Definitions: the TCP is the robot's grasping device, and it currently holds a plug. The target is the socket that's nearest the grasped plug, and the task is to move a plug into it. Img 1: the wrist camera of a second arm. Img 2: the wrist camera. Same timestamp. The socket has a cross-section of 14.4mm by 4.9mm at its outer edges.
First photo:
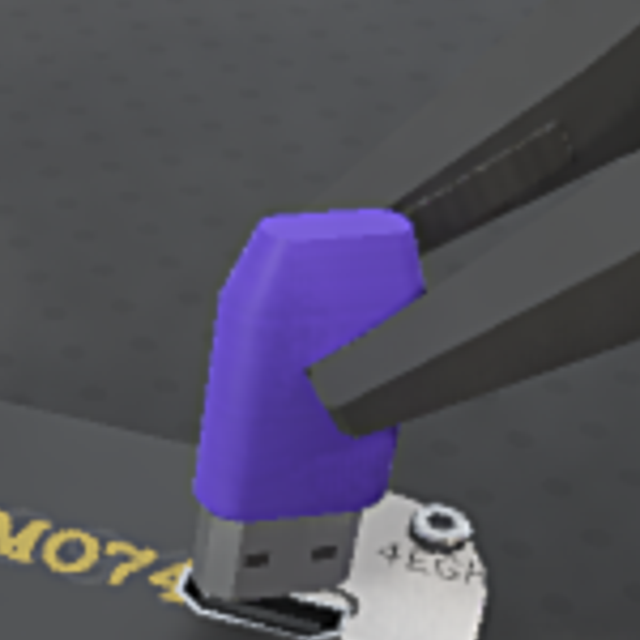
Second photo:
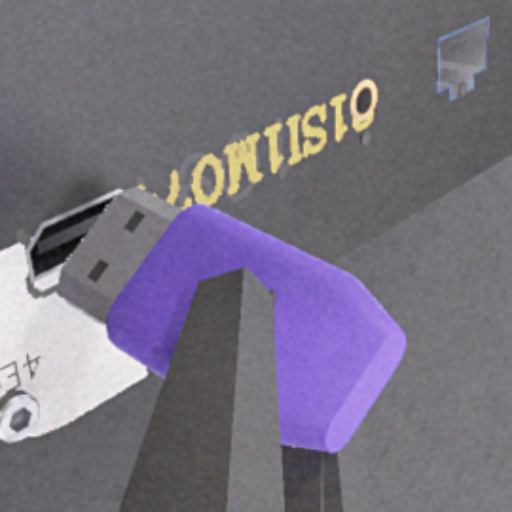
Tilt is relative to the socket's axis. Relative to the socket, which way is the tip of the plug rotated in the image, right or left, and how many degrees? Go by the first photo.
Right, 2 degrees

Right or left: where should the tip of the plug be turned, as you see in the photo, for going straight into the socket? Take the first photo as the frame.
left

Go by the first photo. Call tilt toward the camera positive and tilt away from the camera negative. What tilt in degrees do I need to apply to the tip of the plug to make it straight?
-9°

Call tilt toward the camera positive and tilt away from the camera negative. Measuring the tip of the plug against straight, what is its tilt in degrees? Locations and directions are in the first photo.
+9°

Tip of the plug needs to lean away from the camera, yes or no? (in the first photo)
Yes

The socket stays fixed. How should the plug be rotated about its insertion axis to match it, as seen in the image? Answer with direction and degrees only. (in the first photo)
clockwise 34 degrees

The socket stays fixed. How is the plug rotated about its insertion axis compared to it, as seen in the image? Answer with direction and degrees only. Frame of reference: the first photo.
counterclockwise 34 degrees

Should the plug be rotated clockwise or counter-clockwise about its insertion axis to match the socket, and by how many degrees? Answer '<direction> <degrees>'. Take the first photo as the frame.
clockwise 34

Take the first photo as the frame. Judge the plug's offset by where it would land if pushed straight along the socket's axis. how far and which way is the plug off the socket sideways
0.7 mm right

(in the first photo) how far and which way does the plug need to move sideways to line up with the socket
0.7 mm left

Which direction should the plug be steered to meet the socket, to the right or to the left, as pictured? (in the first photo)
It should be steered to the left.
